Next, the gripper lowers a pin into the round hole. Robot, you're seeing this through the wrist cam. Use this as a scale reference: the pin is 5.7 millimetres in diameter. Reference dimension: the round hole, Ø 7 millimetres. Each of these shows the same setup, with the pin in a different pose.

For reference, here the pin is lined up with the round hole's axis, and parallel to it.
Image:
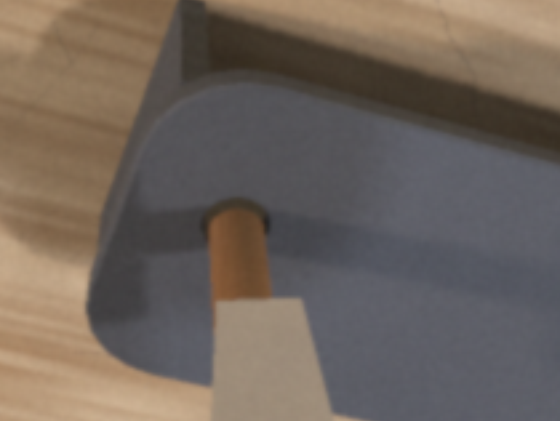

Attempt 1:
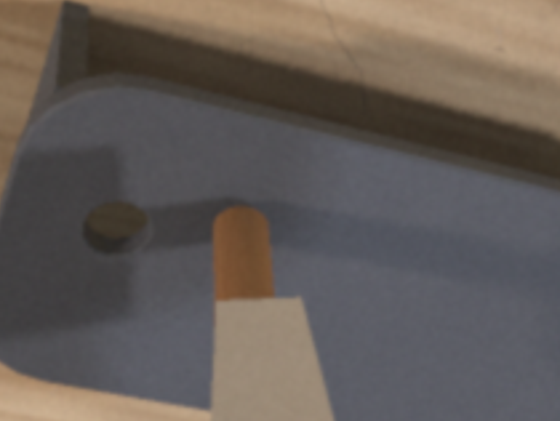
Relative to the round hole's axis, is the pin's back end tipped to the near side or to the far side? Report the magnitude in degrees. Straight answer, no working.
far side, 1°
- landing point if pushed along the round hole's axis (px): (239, 217)
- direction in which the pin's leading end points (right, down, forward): [-0.01, -0.51, 0.86]
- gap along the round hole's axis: 1.4 mm

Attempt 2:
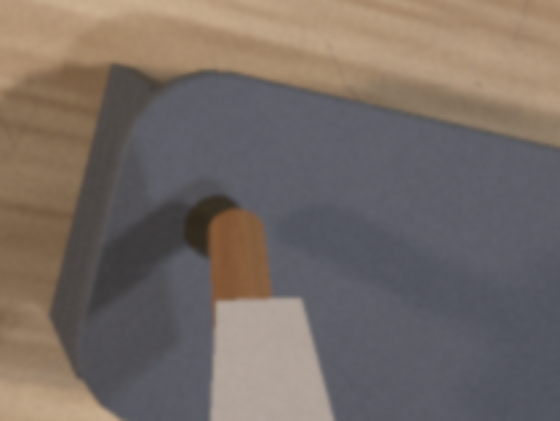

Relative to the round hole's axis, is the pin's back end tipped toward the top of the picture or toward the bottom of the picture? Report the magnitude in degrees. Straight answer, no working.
down, 22°
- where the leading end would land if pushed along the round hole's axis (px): (216, 212)
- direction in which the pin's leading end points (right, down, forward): [-0.03, -0.50, 0.86]
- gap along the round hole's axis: 6.4 mm

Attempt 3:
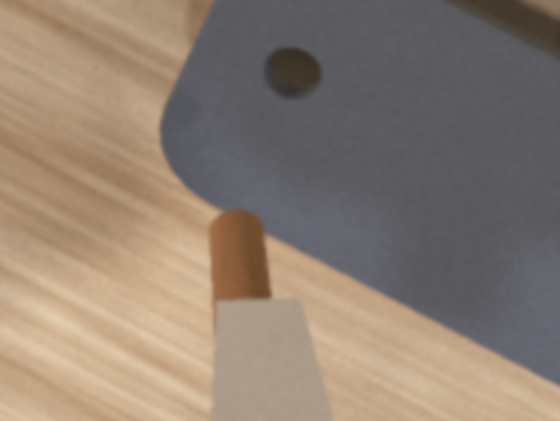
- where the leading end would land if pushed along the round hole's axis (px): (283, 118)
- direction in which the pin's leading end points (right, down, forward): [-0.03, -0.50, 0.86]
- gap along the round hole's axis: 22.4 mm

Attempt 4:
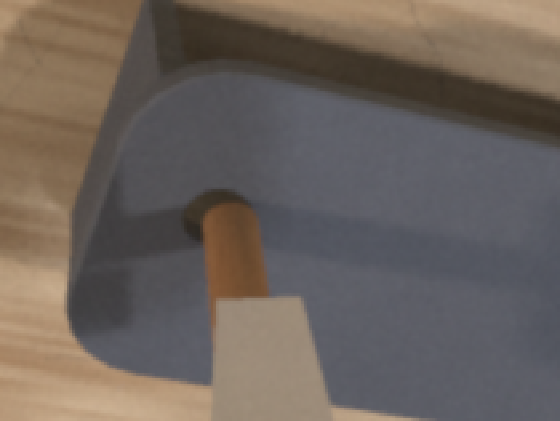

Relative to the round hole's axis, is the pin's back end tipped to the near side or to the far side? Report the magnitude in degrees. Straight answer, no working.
far side, 2°
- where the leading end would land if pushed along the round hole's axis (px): (229, 219)
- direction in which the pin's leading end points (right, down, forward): [-0.06, -0.53, 0.85]
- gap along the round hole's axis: 0.3 mm

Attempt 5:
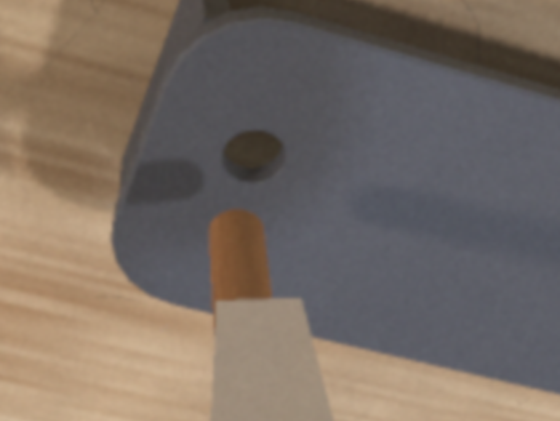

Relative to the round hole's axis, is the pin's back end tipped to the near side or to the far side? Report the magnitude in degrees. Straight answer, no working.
0°
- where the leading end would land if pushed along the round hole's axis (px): (231, 174)
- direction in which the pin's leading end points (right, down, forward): [-0.03, -0.50, 0.86]
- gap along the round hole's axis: 9.5 mm

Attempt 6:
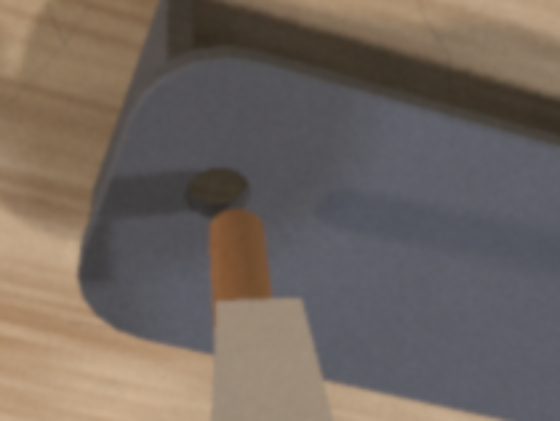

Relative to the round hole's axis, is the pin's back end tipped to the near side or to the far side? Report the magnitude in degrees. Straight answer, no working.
0°
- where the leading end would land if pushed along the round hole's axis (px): (232, 186)
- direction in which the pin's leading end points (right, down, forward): [-0.03, -0.50, 0.86]
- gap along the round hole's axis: 7.2 mm

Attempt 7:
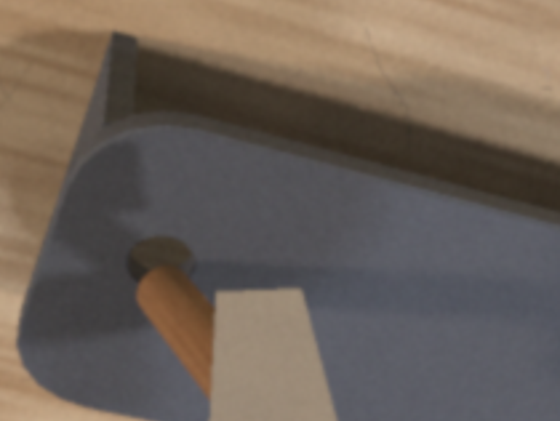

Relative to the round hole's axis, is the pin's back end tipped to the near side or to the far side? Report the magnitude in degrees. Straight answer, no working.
near side, 14°
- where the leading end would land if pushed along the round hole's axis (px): (162, 274)
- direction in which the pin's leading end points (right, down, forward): [-0.39, -0.26, 0.88]
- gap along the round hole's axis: 2.2 mm
